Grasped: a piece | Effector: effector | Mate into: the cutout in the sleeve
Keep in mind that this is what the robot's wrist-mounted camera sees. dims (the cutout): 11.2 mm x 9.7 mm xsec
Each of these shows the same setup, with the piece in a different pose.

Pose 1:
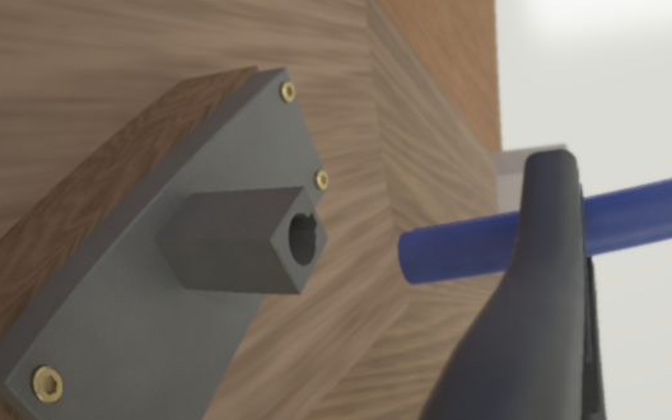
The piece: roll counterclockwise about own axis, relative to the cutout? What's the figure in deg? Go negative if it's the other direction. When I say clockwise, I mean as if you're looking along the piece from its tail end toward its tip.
4
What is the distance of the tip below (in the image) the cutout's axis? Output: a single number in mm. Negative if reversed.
4.0
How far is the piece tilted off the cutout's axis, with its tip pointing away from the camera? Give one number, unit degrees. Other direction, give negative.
2
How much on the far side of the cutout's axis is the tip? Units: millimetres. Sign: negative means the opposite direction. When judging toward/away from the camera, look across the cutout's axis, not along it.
-2.0
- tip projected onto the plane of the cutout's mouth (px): [298, 261]
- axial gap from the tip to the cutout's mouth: 21.8 mm

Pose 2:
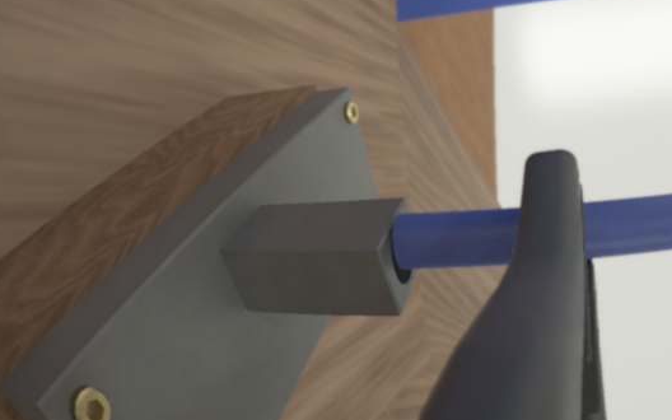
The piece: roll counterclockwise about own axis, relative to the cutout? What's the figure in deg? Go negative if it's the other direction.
0
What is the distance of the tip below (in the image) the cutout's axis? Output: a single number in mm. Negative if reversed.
-2.2
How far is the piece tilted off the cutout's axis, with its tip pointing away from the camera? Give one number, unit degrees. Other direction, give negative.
-4
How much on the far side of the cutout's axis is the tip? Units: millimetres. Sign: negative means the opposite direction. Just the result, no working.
-2.3
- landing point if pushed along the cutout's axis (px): [397, 241]
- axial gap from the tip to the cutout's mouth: 0.7 mm

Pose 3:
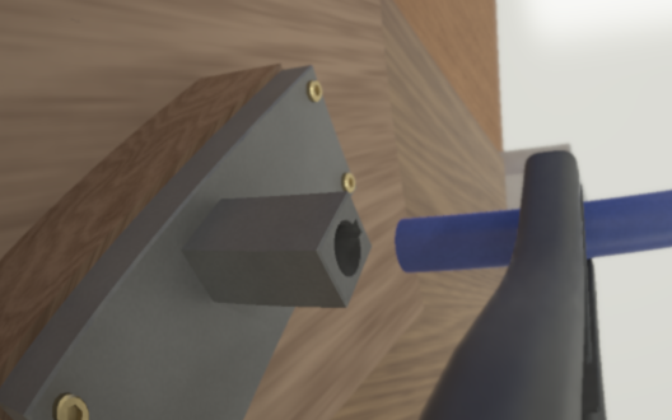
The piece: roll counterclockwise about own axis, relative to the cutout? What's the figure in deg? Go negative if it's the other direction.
0
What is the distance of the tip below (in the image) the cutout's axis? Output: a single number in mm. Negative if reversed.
0.0
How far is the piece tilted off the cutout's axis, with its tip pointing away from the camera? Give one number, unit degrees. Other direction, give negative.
0
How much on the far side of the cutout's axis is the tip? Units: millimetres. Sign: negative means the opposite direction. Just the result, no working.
0.0
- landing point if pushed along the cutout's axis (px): [348, 248]
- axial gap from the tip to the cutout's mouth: 10.7 mm

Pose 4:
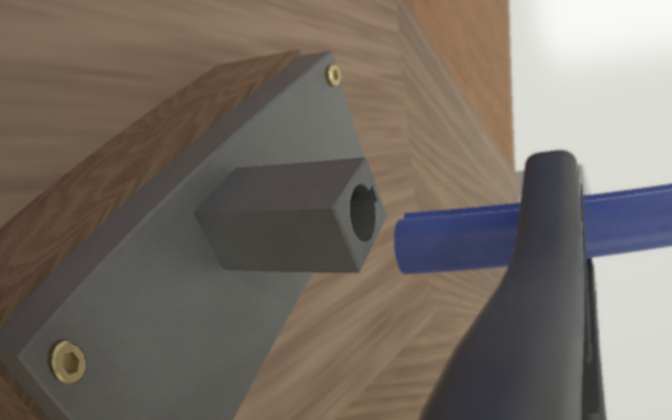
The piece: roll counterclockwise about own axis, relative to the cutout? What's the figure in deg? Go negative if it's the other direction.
19
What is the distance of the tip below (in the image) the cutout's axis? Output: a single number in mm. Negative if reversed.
5.9
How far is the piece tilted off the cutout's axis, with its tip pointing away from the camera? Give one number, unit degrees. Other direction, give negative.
-5
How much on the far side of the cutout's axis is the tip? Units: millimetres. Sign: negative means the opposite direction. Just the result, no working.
-1.9
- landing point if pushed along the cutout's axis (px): [361, 248]
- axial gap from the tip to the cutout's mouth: 7.6 mm

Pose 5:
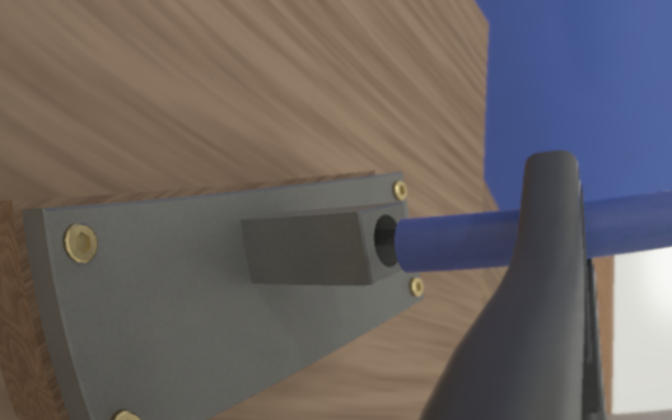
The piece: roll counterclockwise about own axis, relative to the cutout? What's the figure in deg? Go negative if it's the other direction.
4
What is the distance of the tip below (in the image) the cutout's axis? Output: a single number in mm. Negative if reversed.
1.1
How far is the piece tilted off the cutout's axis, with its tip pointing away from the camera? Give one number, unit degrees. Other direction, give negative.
-9
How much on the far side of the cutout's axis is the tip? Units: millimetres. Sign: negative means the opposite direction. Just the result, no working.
-8.0
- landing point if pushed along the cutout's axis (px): [365, 248]
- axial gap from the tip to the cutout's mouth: 8.1 mm

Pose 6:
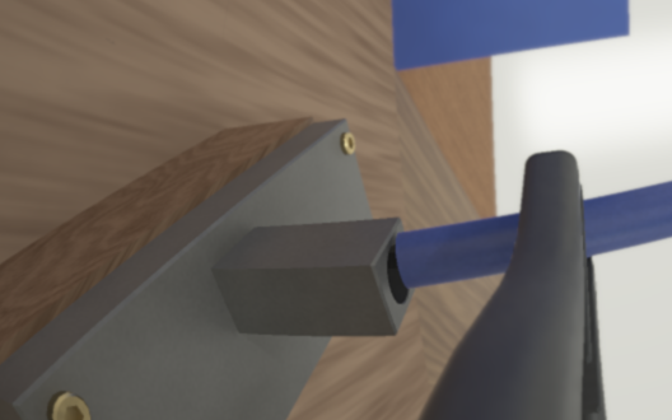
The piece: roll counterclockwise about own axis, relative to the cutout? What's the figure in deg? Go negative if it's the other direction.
11
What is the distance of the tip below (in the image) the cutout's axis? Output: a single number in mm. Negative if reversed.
-2.1
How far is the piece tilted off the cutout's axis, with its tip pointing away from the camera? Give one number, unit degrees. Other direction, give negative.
-6
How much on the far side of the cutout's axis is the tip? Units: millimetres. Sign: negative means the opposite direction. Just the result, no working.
-1.4
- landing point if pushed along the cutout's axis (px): [394, 261]
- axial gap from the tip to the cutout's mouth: 1.6 mm
